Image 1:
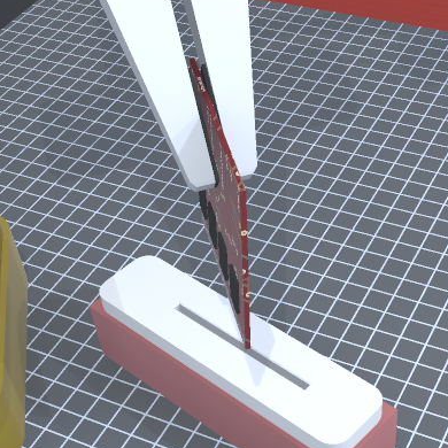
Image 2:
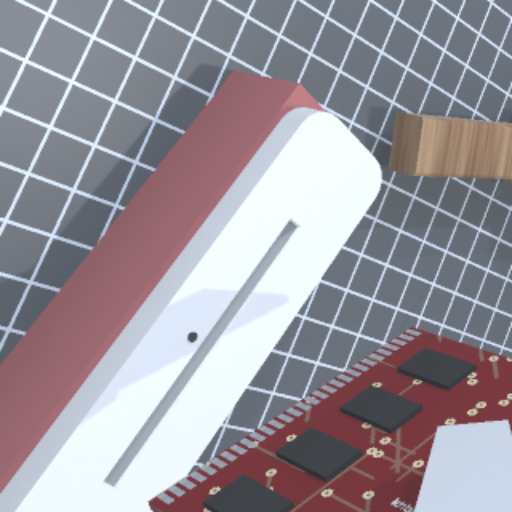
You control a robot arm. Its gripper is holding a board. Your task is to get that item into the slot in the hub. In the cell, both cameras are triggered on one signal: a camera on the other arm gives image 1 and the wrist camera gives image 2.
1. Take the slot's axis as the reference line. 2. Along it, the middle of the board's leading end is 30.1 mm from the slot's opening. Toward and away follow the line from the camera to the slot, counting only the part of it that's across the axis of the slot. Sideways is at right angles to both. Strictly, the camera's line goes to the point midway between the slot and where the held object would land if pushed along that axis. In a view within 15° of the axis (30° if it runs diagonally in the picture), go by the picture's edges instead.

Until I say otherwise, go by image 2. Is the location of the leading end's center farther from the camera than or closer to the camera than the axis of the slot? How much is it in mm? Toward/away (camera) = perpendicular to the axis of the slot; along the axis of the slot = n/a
Farther, 1.3 mm
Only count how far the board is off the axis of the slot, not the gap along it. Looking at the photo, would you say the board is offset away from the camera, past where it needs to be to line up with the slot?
Yes
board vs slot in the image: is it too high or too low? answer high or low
low
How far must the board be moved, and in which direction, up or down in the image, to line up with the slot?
1.3 mm up
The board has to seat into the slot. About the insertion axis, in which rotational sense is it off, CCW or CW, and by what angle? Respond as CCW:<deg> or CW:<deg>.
CW:33
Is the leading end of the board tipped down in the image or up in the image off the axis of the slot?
Down
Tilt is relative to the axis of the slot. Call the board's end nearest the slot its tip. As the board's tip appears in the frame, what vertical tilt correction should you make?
Tip tilted up
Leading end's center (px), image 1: (224, 279)
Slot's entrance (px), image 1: (238, 343)
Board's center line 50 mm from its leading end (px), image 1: (217, 151)
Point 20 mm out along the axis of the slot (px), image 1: (233, 302)
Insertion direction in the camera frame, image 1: [0.07, 0.66, 0.74]
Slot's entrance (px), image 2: (207, 347)
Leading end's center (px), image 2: (295, 407)
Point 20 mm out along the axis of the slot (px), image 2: (263, 379)
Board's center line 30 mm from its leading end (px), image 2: (411, 460)
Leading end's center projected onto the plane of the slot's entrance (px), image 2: (208, 355)
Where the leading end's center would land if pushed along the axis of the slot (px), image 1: (233, 344)
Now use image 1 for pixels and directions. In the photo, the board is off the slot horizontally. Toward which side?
The left side
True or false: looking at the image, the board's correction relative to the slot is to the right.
True
